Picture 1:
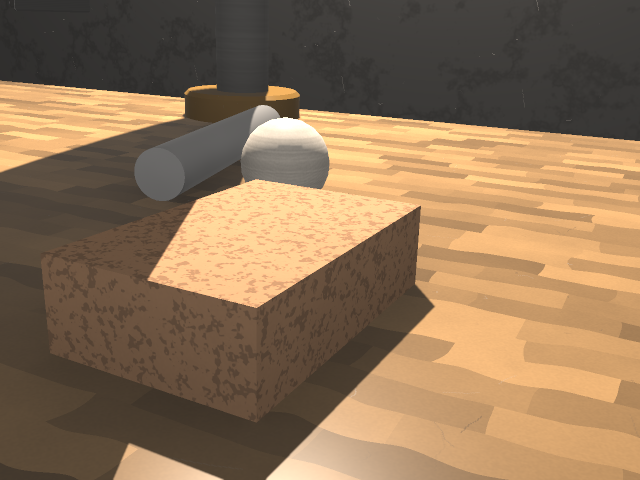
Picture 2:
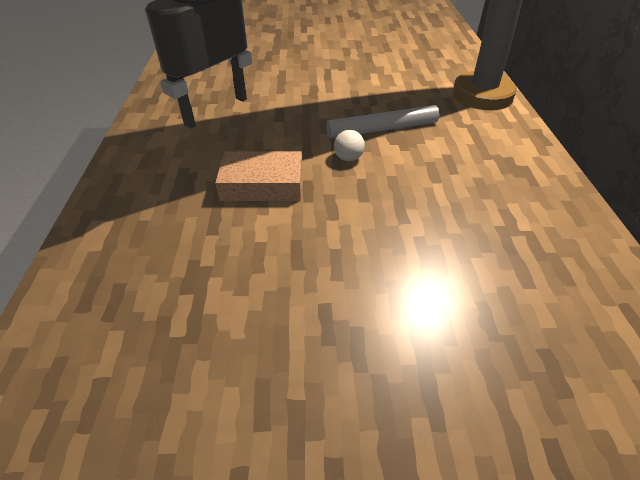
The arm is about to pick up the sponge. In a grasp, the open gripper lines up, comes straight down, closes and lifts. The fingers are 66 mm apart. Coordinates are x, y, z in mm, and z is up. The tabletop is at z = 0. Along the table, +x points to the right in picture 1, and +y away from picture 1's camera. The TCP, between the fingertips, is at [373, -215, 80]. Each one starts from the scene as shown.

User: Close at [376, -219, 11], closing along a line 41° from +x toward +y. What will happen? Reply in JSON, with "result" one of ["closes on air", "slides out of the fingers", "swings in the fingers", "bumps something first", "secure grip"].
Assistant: {"result": "bumps something first"}

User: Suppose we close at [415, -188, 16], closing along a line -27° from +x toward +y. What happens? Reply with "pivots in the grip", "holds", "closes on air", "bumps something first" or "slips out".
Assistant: holds

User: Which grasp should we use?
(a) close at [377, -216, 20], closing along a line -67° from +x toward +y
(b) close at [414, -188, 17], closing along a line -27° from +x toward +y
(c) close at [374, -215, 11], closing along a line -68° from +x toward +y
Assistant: (b)

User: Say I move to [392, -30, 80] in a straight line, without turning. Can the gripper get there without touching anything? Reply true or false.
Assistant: true
